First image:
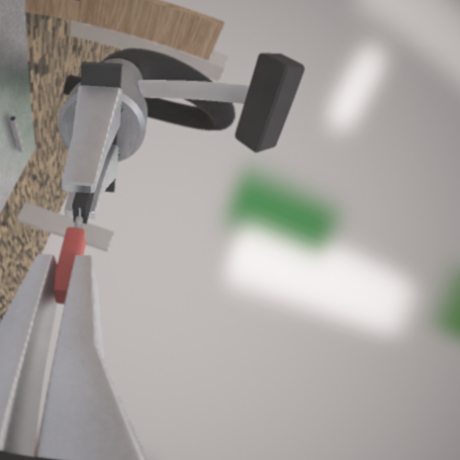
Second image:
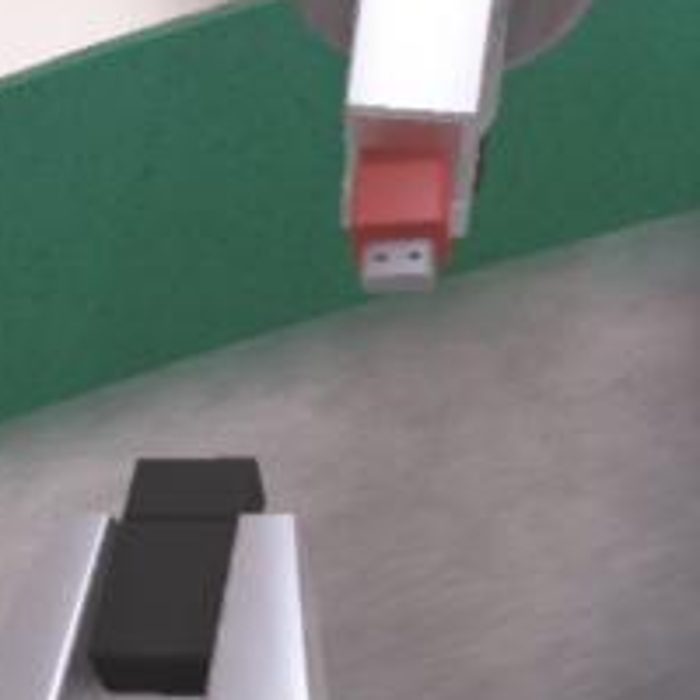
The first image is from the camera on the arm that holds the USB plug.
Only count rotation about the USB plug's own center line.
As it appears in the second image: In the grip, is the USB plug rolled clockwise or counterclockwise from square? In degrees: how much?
8° counterclockwise
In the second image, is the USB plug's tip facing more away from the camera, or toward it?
toward
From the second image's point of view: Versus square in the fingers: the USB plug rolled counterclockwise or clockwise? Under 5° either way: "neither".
counterclockwise
